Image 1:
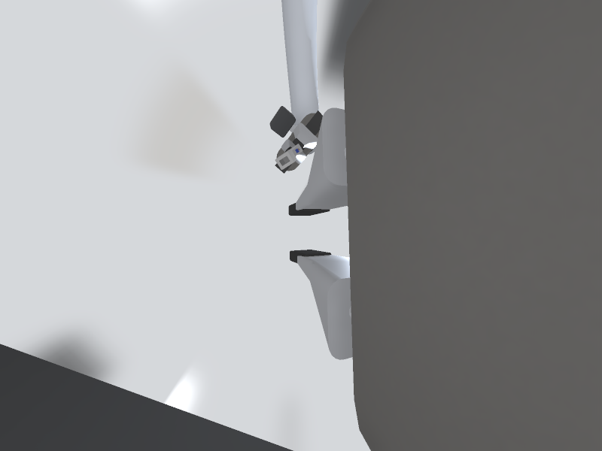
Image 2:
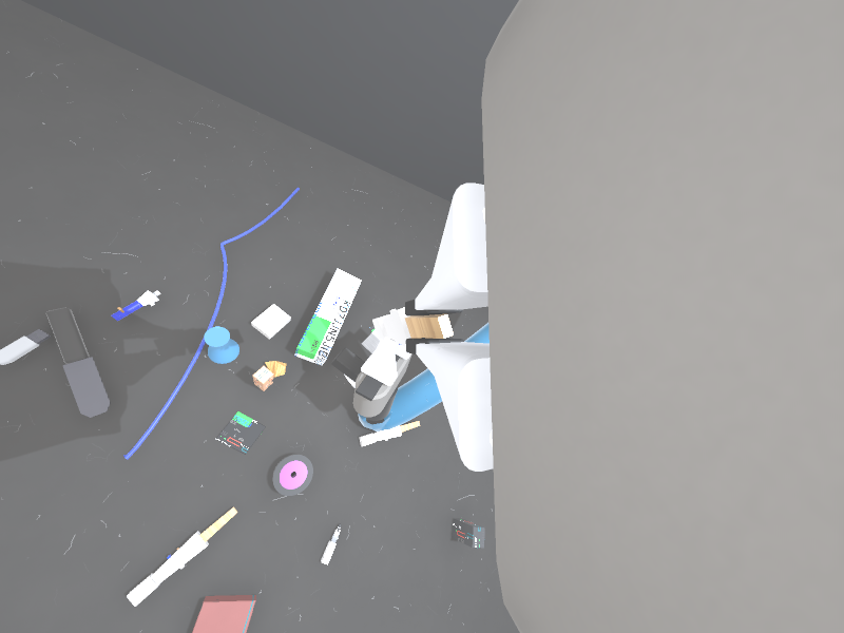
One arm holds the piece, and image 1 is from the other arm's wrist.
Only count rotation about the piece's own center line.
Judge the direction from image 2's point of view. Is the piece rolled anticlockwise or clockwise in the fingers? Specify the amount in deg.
Anticlockwise, 17.2°
